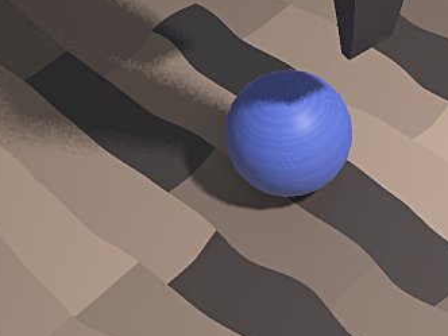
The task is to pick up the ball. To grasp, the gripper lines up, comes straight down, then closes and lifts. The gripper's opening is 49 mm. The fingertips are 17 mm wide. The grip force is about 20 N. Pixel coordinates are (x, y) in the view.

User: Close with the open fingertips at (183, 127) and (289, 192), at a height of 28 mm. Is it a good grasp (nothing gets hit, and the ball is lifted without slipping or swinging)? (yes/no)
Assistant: no
